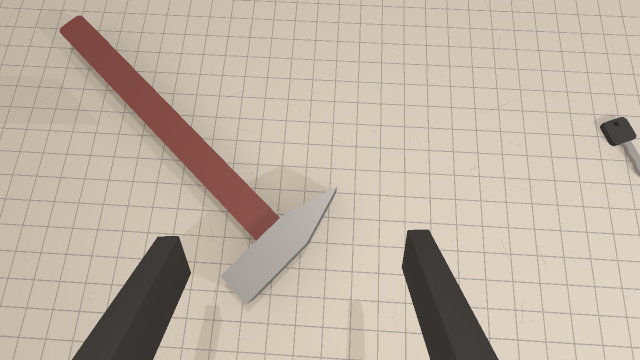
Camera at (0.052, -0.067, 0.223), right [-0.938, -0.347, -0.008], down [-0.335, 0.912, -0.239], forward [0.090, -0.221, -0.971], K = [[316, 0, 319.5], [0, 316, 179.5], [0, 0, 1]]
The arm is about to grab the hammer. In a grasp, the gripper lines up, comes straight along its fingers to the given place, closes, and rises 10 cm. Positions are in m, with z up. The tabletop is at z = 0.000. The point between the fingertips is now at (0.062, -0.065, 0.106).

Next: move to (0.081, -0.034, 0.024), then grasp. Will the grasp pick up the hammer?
No
